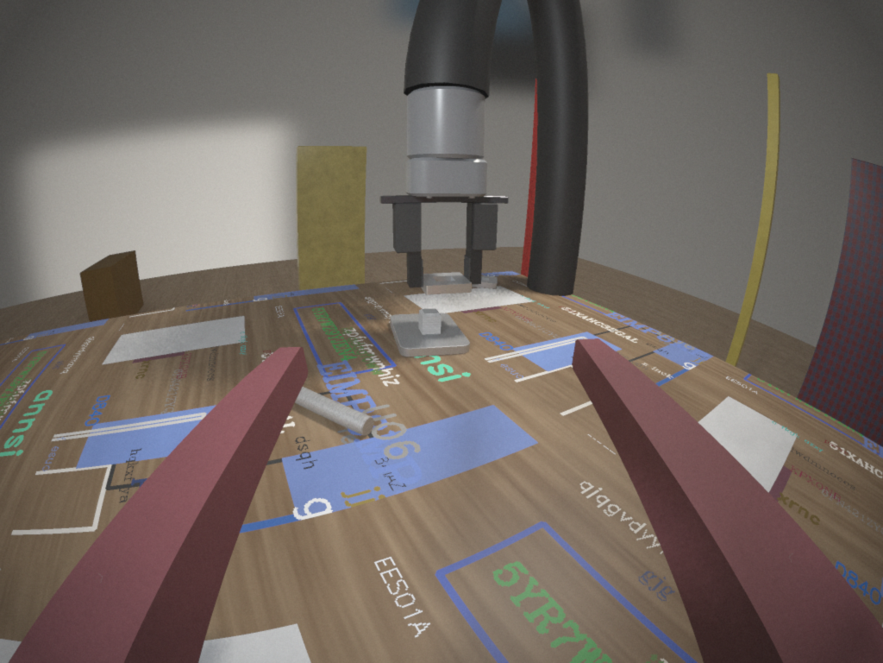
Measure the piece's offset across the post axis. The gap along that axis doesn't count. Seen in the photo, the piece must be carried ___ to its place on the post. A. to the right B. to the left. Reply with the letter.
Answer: B
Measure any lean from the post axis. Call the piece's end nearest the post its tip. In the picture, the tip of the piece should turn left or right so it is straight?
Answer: left
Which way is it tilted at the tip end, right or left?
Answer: right
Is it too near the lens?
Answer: No
